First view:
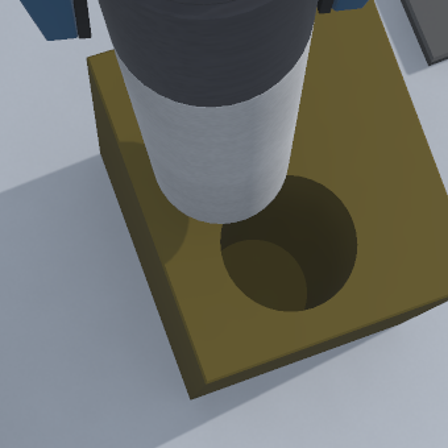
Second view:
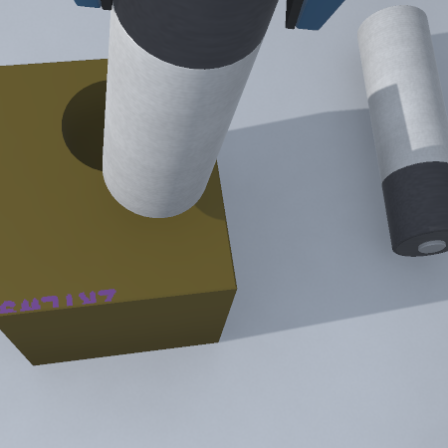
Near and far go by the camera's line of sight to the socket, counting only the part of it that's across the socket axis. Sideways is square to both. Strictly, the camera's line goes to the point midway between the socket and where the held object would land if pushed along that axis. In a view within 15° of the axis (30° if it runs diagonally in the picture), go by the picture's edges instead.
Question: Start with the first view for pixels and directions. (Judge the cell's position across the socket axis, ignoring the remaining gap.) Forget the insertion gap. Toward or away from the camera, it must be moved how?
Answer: Toward the camera

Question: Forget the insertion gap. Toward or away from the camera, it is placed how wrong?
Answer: Too far away from the camera

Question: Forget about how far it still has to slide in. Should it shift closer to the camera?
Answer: Yes

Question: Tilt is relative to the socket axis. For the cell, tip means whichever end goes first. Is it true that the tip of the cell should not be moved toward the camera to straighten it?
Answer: No

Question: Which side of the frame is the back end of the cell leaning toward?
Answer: Left

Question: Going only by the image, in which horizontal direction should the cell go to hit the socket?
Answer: Rightward

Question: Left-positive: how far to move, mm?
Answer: -15.4 mm
